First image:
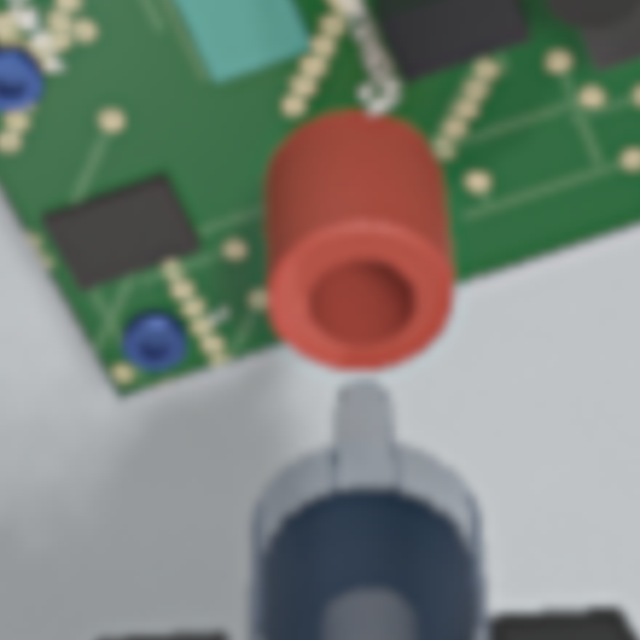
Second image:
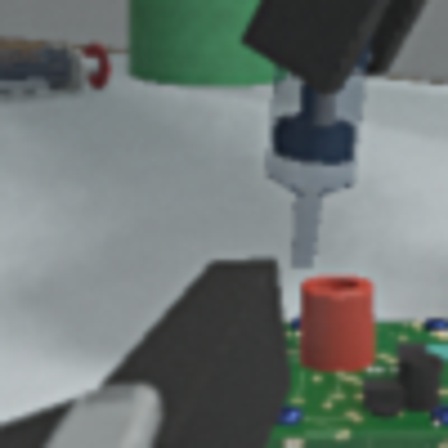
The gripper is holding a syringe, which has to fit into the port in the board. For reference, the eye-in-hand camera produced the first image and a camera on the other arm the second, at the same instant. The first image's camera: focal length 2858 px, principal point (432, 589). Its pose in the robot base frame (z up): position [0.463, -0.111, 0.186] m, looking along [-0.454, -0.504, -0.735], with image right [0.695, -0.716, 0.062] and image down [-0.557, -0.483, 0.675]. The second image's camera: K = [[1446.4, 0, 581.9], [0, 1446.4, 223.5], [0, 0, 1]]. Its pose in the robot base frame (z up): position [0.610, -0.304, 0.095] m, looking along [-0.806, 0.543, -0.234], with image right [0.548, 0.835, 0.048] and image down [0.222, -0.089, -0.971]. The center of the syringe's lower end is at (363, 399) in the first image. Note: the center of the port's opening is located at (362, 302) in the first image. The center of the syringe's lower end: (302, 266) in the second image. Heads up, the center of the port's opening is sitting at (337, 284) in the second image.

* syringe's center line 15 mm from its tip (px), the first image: (366, 522)
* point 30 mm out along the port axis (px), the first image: (382, 586)
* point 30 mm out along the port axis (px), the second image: (338, 119)
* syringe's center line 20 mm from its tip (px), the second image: (312, 158)
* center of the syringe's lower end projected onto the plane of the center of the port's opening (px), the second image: (301, 279)
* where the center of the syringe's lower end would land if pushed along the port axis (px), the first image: (362, 378)

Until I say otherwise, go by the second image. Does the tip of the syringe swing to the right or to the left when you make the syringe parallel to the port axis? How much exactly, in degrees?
5 deg right

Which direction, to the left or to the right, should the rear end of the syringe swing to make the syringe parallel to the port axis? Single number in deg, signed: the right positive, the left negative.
-5

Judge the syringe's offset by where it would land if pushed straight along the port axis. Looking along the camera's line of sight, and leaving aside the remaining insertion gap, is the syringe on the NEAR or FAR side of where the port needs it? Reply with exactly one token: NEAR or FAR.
FAR

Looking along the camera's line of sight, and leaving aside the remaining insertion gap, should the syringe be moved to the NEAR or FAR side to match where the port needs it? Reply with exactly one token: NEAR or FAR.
NEAR
